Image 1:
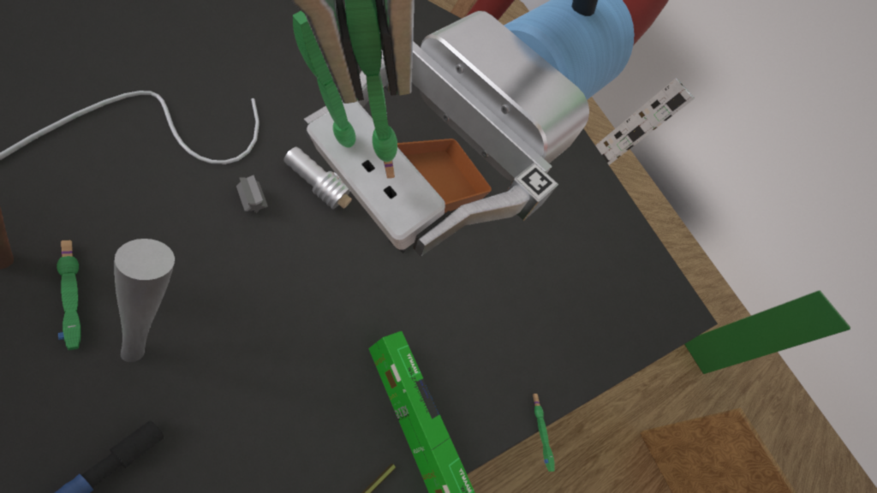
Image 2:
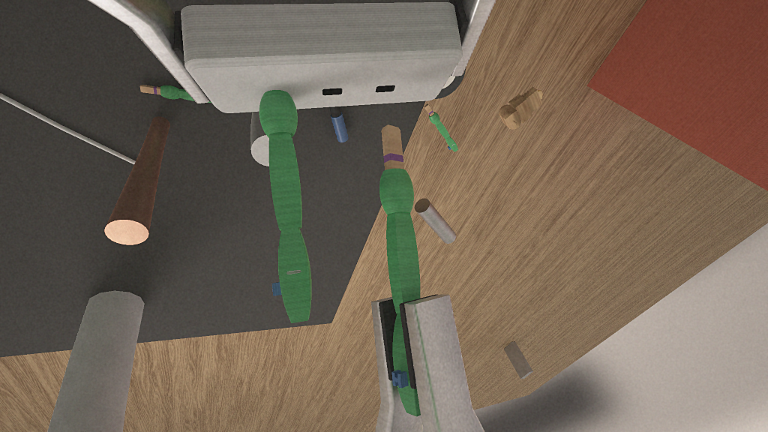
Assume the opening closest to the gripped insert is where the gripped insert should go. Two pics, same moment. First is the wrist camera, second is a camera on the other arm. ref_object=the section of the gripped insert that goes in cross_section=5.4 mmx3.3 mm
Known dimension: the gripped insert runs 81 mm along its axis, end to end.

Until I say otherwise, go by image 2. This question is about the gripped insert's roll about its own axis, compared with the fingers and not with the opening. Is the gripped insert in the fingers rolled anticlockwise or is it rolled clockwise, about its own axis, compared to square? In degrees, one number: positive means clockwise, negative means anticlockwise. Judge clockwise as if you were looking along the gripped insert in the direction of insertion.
4

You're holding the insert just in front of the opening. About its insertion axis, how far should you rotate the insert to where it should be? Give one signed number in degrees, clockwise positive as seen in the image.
-31°

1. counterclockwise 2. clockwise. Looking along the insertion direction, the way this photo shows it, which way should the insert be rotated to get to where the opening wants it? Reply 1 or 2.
1

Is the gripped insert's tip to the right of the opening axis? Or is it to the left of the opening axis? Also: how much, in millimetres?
0 mm

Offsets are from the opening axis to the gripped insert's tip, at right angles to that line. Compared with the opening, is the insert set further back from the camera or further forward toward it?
Further forward

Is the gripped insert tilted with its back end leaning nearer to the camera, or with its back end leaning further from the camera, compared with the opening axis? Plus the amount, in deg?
nearer, 3°

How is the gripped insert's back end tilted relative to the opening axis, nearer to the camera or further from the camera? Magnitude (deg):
nearer, 3°
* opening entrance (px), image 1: (390, 192)
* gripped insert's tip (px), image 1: (390, 173)
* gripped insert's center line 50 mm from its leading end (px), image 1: (374, 82)
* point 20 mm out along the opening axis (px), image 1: (385, 170)
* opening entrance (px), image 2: (385, 88)
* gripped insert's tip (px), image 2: (390, 127)
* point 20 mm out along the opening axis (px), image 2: (394, 148)
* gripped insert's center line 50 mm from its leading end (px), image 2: (406, 293)
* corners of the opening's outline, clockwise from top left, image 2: (376, 86), (395, 85), (393, 91), (375, 92)
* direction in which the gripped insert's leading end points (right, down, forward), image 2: [-0.09, -0.98, 0.16]
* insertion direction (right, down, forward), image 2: [-0.14, -0.98, 0.11]
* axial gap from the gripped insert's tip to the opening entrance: 14 mm
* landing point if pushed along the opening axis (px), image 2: (384, 85)
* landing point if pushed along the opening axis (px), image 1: (393, 188)
